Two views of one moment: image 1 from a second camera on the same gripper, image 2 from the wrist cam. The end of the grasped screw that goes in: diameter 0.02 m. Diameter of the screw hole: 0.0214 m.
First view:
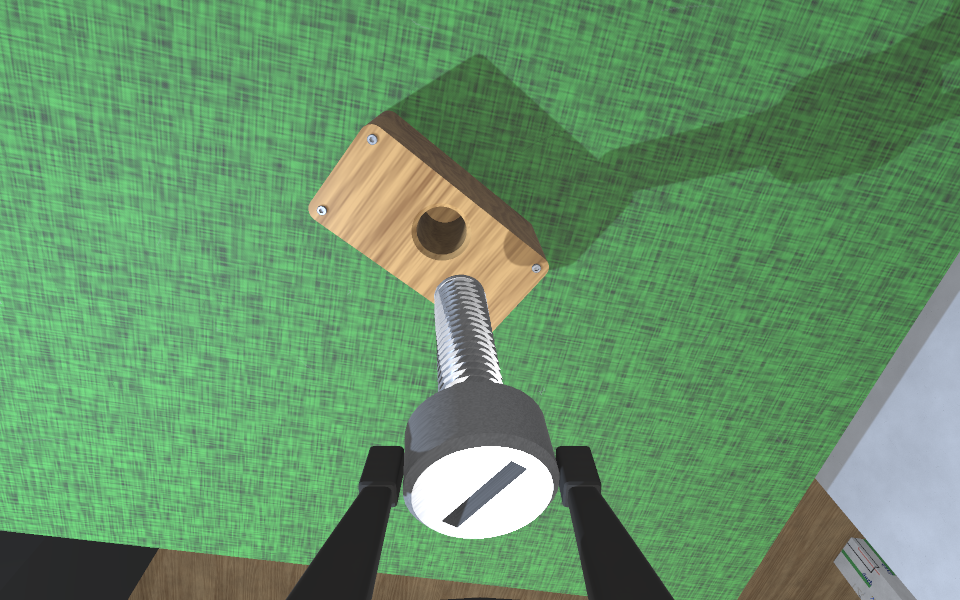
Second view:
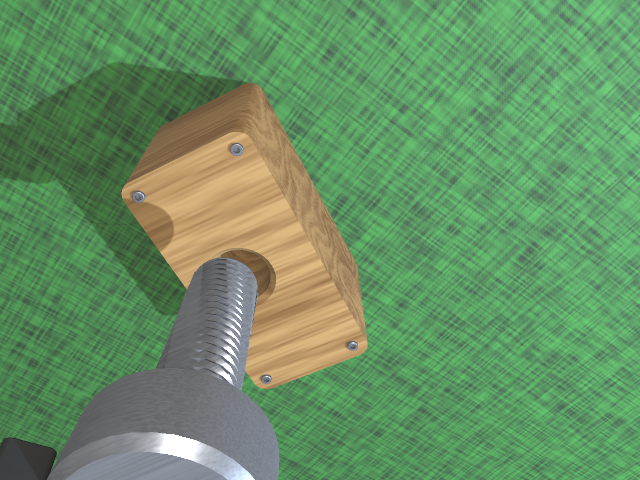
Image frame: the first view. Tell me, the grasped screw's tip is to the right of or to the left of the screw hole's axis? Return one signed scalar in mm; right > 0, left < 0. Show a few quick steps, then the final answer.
Tip at (459, 295), screw hole at (441, 232)
Gap along the axis ≈ 30.3 mm
Pushed straight in, it lands at (459, 266)
Its miss has a component of 19.7 px right
Scale that way ≈ 2.33 px/mm
Offset = 19.7 / 2.33 = 8.5 mm
So: 8.5

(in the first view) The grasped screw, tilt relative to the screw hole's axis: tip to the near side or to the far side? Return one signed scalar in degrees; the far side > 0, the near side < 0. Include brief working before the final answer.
If it were straight, the grasped screw would be seen about 25° from end-on
It's seen about 32° from end-on
Its back end leans 32 - 25 = 7° to the far side, so its tip points to the near side
So: -7

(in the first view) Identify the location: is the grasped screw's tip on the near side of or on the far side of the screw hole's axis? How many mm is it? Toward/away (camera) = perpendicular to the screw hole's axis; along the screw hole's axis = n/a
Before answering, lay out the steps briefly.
The first view: tip at (459, 295), screw hole at (441, 232)
The second view: tip at (225, 286), screw hole at (239, 279)
Let g be the gap along the axis, d the offset away from the first view's camera, and s the offset to the right in the first view
s ≈ 8.5 mm
In the first view it looks 23.1 mm out along the axis: 0.31 g + 0.95 d - 0.06 s = 23.1
In the second view it looks 2.8 mm out along the axis: 0.56 g - 0.8 d - 0.24 s = 2.8
Solving: g = 30.1 mm, d = 15.0 mm
So: 15.0 mm to the far side

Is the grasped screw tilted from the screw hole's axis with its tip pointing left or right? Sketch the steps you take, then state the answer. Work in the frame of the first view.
Tip at (459, 295)
50 mm back along its center line: (469, 382)
If it were straight, that would be at (459, 366)
The difference has a component of 11.2 px right
At about 3.33 px/mm, that's 11.2 / 3.33 = 3.4 mm
Its back end leans asin(3.4 / 50) = 4° that way, so its tip points left
So: left

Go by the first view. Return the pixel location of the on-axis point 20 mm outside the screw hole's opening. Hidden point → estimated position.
(439, 248)

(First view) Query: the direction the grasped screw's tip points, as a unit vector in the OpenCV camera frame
[-0.09, -0.54, 0.84]

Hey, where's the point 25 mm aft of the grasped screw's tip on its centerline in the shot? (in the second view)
(212, 329)

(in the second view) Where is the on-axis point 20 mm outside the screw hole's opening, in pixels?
(233, 313)

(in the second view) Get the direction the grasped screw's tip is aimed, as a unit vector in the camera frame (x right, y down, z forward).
[0.00, -0.37, 0.93]

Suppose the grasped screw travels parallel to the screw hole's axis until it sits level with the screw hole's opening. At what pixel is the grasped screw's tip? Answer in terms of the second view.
(235, 236)
